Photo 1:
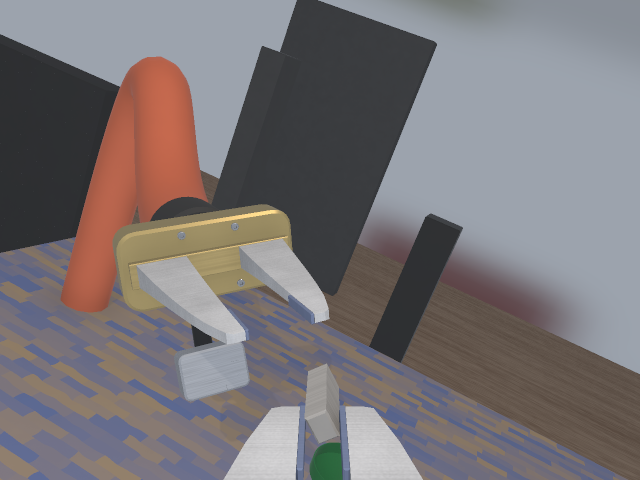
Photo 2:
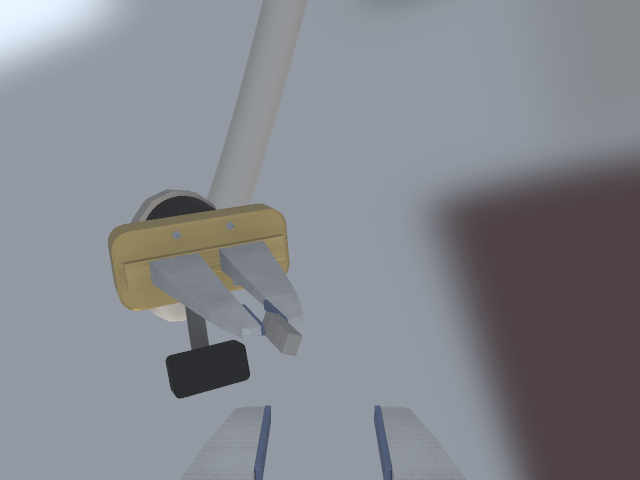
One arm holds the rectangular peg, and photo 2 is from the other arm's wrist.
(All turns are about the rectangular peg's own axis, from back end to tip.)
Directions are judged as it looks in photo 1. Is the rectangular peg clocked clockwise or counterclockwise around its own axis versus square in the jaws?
counterclockwise
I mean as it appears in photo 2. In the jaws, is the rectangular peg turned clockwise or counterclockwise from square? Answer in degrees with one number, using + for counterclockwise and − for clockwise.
-25.4
